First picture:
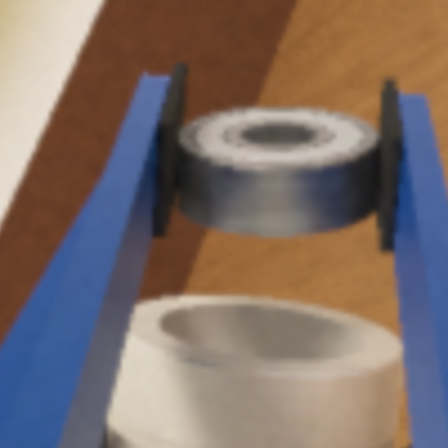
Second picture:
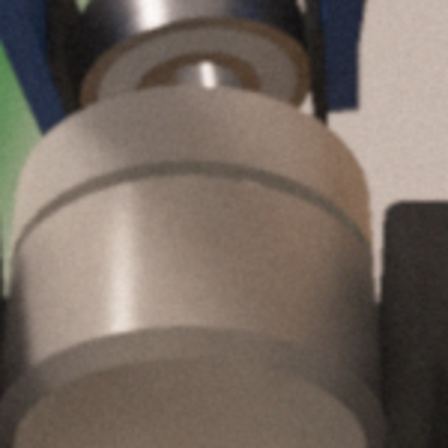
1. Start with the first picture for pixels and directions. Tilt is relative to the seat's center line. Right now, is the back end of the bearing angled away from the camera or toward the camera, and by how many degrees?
Toward the camera, 10 degrees
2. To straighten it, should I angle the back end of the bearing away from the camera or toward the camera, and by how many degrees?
Away from the camera, 10 degrees
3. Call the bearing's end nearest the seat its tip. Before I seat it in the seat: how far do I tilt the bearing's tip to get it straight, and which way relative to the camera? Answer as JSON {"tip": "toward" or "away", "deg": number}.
{"tip": "toward", "deg": 10}
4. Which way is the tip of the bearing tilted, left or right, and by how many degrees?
Right, 6 degrees
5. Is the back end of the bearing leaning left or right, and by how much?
Left, 6°
